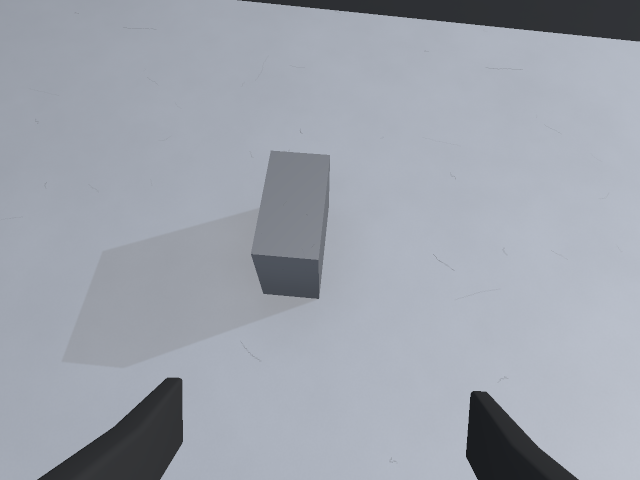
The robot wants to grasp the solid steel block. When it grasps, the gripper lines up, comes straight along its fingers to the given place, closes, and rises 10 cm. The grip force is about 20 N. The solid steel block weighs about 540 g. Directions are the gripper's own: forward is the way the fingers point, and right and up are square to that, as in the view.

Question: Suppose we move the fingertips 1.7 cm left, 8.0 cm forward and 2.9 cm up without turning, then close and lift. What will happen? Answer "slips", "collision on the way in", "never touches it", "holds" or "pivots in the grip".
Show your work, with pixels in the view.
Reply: Open fingertips: (206, 243) and (369, 249)
Their height above the table: 5.0 cm
Way in: clear.
Between the pads: nothing. They close 0.3 cm short of it.
Answer: never touches it

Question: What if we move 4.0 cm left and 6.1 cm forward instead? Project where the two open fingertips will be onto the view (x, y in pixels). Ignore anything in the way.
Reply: (129, 325) and (307, 332)

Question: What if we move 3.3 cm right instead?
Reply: (326, 419) and (615, 433)

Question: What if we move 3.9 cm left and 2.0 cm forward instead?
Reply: (68, 369) and (303, 379)

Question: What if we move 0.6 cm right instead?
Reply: (207, 413) and (493, 426)
